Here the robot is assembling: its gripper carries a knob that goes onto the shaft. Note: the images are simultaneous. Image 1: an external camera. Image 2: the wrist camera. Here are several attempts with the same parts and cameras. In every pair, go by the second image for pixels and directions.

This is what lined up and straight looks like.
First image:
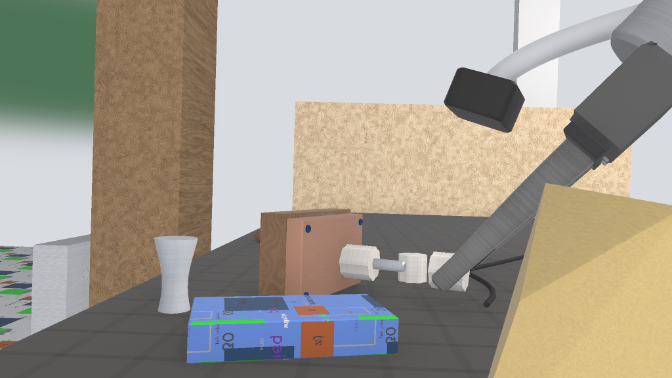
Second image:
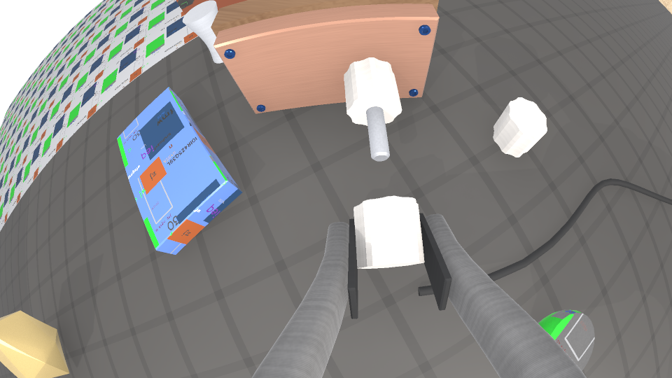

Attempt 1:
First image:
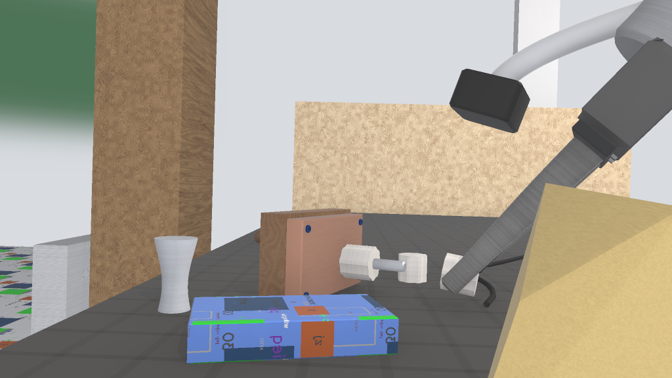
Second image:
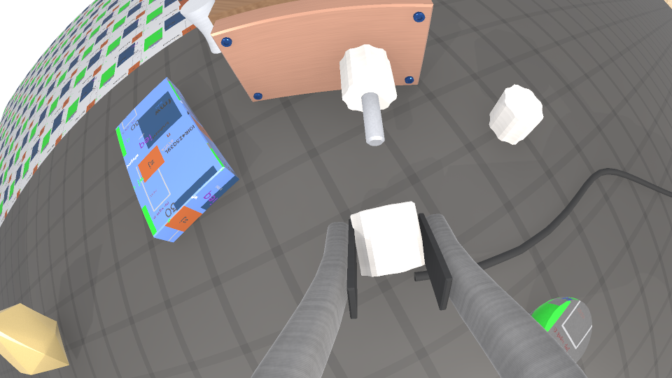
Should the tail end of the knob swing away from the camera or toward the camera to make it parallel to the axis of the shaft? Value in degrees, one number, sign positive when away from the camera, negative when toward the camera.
-9
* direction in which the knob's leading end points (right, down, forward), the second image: [-0.18, -0.97, 0.18]
